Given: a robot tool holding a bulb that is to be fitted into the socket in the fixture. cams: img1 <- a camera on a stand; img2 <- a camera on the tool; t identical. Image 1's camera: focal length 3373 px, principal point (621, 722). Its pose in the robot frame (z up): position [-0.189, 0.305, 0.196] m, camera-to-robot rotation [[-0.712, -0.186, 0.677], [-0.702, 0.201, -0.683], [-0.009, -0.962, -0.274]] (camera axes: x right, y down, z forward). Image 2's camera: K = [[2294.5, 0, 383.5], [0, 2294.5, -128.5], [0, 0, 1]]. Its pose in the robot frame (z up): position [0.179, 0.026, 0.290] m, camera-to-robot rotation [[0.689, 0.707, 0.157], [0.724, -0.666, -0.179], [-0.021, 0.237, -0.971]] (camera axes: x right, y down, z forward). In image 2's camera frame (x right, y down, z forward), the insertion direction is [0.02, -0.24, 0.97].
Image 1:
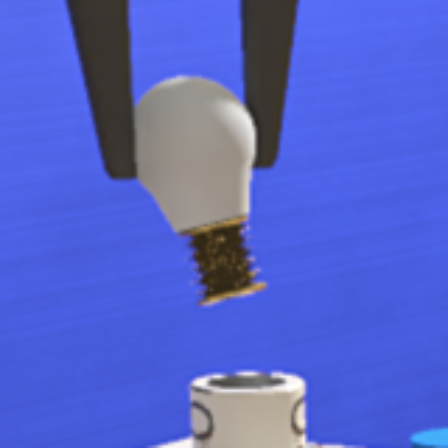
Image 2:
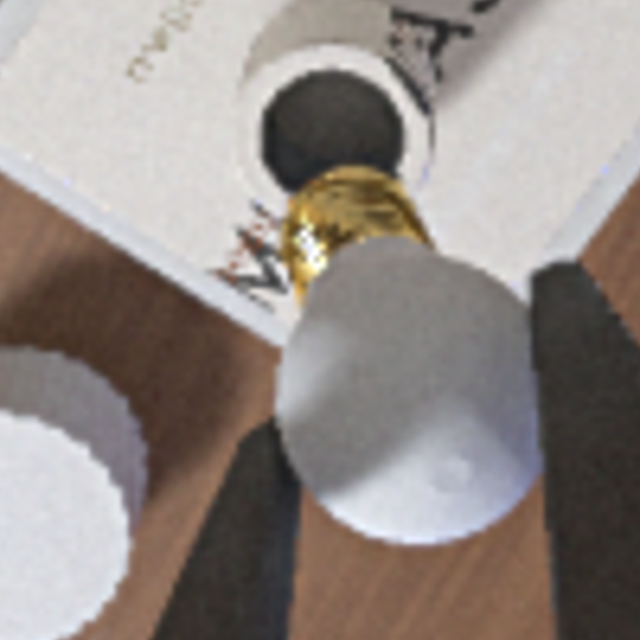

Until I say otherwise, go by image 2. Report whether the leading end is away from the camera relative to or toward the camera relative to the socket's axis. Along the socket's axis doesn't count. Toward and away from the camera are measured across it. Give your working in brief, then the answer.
Image 2: leading end at (348, 230), socket at (331, 139)
Image 1: leading end at (232, 297), socket at (246, 382)
Let g be the gap along the axis, d the offset away from image 2's camera, and s the offset to the right in image 2
s ≈ 2.2 mm
In image 2 it looks 7.2 mm out along the axis: 0.35 g + 0.94 d - 0.01 s = 7.2
In image 1 it looks 13.4 mm out along the axis: 0.98 g + 0.17 d + 0.03 s = 13.4
Solving: g = 13.1 mm, d = 2.8 mm
Final answer: away
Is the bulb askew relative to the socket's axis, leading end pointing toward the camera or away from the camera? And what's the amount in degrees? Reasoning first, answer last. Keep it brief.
Leading end at (348, 230)
30 mm back along its center line: (434, 435)
If it were straight, that would be at (332, 400)
The difference has a component of 31.2 px away from the camera
At about 13.24 px/mm, that's 31.2 / 13.24 = 2.4 mm
Its rear end leans asin(2.4 / 30) = 5° that way, so its leading end points toward the camera
Final answer: toward, 5°
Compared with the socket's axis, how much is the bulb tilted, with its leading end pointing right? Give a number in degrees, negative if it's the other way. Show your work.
Leading end at (348, 230)
30 mm back along its center line: (434, 435)
If it were straight, that would be at (332, 400)
The difference has a component of 105.7 px right
At about 14.46 px/mm, that's 105.7 / 14.46 = 7.3 mm
Its rear end leans asin(7.3 / 30) = 14° that way, so its leading end points left
Final answer: -14
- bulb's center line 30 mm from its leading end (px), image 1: (181, 109)
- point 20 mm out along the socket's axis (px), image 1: (241, 255)
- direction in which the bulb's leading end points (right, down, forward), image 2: [-0.21, -0.33, 0.92]
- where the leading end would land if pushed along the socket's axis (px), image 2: (353, 172)
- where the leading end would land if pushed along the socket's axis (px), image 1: (235, 379)
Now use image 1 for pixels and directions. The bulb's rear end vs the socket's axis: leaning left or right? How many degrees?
left, 13°
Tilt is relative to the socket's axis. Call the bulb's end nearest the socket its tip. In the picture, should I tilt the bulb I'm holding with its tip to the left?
Yes
